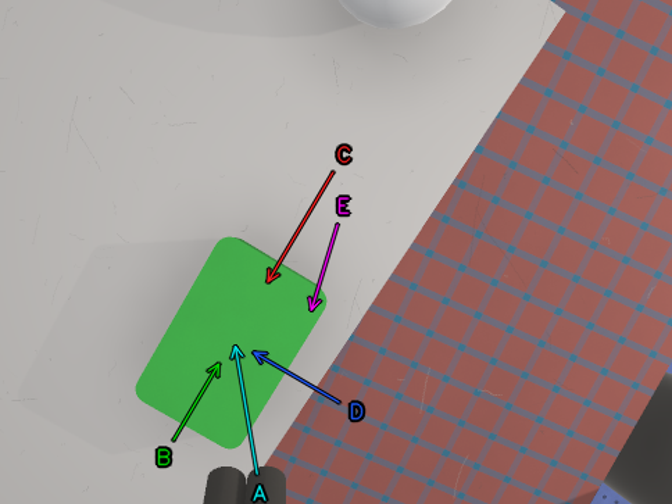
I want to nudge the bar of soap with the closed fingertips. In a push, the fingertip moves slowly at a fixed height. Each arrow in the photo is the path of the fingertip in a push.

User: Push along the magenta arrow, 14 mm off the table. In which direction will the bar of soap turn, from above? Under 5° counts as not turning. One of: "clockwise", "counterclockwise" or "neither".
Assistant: clockwise

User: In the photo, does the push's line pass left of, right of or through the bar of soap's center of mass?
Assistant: Right of it

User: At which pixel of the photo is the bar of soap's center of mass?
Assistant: (232, 340)

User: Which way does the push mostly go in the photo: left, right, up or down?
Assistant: down

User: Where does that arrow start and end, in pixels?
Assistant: From (337, 224) to (311, 309)
